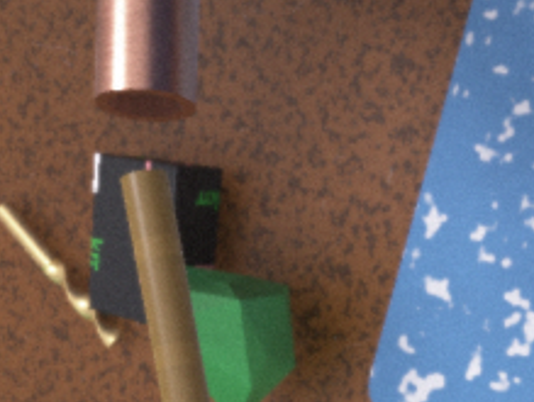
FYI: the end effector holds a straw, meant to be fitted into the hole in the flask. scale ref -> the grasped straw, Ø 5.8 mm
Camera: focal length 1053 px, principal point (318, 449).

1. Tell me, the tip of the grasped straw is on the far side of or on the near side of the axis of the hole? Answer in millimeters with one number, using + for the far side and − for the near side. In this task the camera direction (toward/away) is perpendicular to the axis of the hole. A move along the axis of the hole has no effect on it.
-7

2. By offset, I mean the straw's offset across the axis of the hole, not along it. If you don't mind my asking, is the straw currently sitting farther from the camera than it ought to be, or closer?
closer

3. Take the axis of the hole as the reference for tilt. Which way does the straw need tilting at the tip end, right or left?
Right
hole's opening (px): (145, 105)
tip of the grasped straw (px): (144, 176)
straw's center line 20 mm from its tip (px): (174, 335)
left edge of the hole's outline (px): (108, 102)
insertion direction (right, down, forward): [0.02, -1.00, 0.00]
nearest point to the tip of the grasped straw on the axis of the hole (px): (143, 190)
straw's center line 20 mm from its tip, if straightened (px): (140, 338)
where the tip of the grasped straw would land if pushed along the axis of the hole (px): (146, 87)
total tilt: 12°
